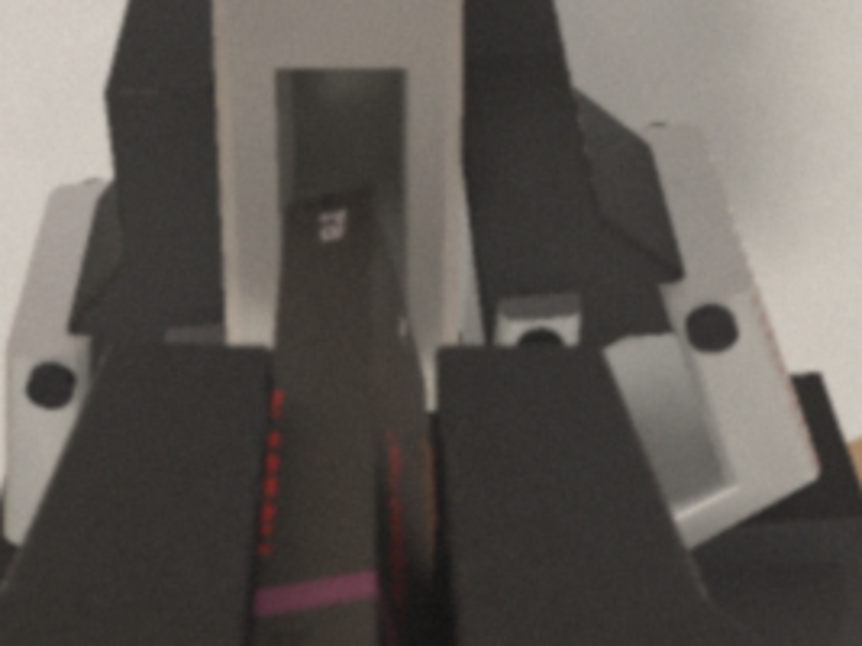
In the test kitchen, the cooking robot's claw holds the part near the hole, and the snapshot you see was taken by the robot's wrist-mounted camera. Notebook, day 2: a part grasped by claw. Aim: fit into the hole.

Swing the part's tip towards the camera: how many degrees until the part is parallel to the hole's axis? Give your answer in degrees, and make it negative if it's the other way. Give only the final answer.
-1
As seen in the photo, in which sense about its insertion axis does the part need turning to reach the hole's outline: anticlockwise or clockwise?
clockwise
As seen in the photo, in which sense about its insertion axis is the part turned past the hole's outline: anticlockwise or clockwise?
anticlockwise
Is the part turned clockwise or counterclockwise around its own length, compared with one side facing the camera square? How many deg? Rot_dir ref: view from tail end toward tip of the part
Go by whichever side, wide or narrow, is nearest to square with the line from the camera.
14° counterclockwise
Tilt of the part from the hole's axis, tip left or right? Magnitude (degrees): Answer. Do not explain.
0°
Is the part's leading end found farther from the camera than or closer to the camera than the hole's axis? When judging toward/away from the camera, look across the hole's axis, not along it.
farther
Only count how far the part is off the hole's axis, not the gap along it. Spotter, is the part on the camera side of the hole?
No
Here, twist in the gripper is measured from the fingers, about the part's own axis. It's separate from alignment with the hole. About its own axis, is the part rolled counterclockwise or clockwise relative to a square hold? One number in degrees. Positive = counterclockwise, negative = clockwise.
13
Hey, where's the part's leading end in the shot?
[357, 291]
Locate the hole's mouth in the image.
[343, 195]
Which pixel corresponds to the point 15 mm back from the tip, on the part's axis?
[356, 436]
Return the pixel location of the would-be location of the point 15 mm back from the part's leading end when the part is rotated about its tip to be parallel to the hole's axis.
[356, 434]
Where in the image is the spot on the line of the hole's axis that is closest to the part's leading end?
[342, 205]
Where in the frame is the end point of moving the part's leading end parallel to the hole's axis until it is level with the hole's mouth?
[357, 280]
